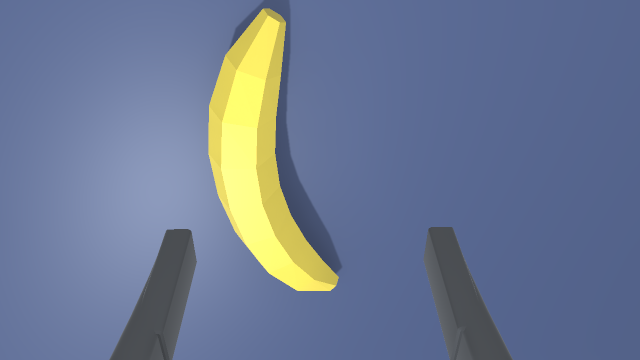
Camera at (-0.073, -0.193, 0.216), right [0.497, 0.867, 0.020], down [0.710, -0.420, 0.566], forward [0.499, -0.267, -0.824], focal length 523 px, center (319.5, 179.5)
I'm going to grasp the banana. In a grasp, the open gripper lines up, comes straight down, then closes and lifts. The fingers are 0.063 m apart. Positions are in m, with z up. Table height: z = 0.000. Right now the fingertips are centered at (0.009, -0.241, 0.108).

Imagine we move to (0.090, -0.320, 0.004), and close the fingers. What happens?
A finger hits the banana on the way in.
